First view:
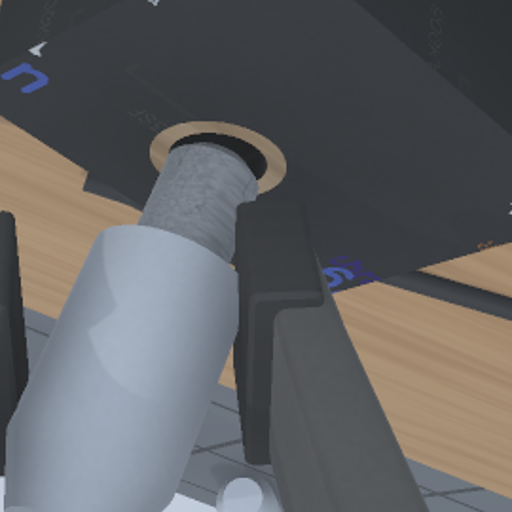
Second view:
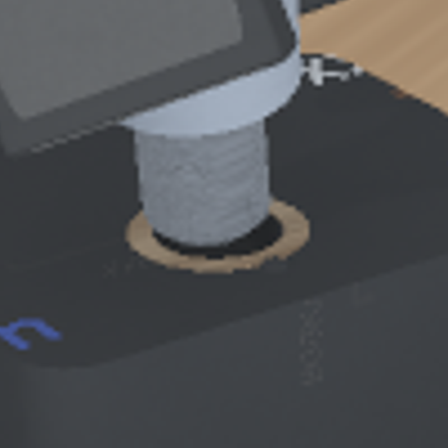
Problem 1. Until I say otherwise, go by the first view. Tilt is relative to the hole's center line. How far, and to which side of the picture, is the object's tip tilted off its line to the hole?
12° to the right
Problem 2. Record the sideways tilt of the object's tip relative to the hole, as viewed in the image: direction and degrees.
Right, 12°
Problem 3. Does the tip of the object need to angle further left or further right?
Further left
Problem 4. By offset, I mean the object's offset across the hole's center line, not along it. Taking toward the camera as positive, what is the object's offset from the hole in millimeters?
0.8 mm
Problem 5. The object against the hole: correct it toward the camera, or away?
away
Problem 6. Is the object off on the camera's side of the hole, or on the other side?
the camera's side
